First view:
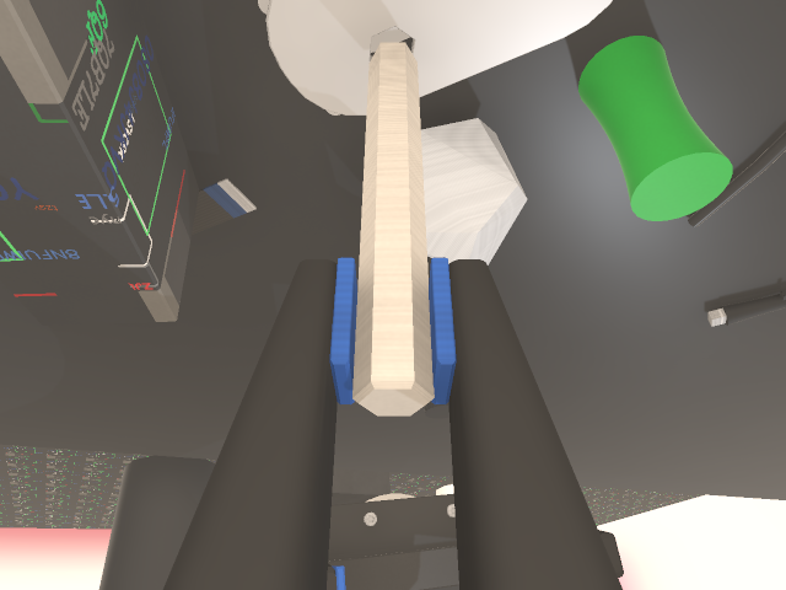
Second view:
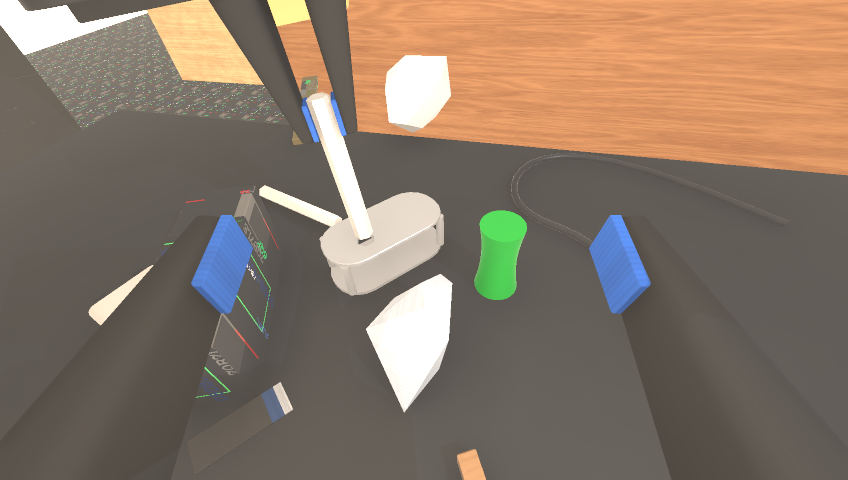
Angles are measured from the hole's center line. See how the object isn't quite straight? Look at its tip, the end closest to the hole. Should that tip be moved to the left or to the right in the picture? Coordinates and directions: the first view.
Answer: Left
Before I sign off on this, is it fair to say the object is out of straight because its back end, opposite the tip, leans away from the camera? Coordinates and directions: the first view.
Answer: No
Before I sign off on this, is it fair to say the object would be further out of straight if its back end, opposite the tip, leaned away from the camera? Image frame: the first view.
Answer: No
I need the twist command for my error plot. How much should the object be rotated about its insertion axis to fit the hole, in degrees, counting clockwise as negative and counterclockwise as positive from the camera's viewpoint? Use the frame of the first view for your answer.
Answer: 22.2°
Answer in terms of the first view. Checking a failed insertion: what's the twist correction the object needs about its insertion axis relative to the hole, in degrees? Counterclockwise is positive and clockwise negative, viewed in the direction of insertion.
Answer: 22.2°
